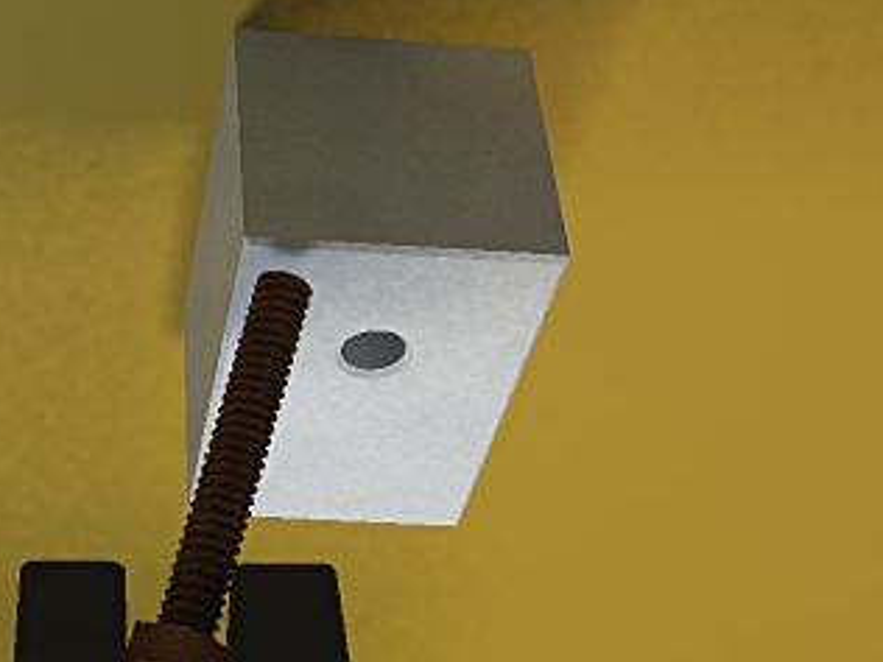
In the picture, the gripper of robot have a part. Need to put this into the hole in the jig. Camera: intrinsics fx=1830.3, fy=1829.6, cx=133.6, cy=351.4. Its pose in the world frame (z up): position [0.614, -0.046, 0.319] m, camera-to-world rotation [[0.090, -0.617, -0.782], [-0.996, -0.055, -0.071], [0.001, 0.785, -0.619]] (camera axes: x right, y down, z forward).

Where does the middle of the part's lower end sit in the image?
(285, 284)
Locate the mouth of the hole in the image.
(374, 355)
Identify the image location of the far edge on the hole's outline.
(375, 374)
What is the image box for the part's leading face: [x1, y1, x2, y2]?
[257, 269, 312, 299]
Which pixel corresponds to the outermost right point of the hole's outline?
(406, 352)
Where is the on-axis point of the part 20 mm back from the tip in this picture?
(235, 459)
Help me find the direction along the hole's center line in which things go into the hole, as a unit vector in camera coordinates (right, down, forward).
[0.00, -0.79, 0.62]
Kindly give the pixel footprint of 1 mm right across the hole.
9.1
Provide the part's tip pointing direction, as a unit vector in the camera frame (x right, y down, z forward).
[0.28, -0.86, 0.42]
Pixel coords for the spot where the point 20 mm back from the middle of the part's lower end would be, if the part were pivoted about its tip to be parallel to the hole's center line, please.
(296, 445)
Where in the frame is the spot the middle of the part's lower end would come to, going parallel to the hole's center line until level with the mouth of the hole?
(282, 249)
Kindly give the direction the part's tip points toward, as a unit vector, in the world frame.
[0.23, -0.26, -0.94]
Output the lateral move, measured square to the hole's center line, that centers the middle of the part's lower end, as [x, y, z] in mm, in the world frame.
[-16.5, -12.8, 0.0]
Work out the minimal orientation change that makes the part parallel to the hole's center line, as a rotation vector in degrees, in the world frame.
[15, 13, 0]
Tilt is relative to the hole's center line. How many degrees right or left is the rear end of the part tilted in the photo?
17.7° left.
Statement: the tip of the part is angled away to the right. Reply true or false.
true
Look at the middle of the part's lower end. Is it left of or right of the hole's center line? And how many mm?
8.7 mm left
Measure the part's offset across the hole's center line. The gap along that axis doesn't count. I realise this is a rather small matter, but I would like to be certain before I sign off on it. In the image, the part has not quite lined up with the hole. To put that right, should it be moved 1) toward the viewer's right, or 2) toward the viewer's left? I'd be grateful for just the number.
1
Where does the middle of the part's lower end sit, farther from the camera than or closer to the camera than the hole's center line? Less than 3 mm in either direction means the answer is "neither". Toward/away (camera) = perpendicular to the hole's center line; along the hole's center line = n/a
Closer
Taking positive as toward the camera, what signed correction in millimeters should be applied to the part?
-18.9 mm
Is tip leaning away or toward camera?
toward
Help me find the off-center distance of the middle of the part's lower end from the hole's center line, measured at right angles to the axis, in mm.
20.8
